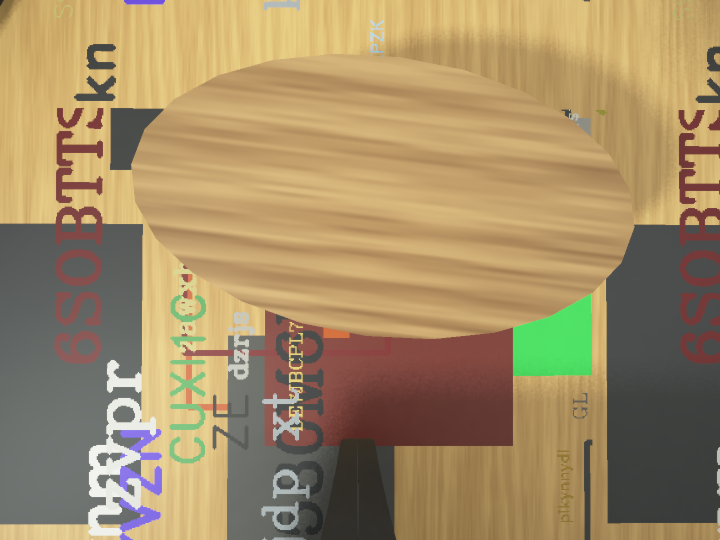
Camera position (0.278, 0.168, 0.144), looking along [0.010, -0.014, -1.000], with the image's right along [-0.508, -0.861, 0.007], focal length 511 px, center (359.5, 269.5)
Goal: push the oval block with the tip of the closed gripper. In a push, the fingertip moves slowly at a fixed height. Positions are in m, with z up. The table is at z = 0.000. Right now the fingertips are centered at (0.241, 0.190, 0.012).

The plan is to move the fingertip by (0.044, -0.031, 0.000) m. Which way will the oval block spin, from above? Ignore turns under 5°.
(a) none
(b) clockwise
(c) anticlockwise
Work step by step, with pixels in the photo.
The push goes from (357, 444) to (373, 235).
In the photo, it goes mostly up.
The center of mass is at (378, 211). Projected to the push's height, it's at (376, 216).
The push's line passes through the center of mass.
Pushing up, through the center of mass, slides it with almost no turn.
Answer: a
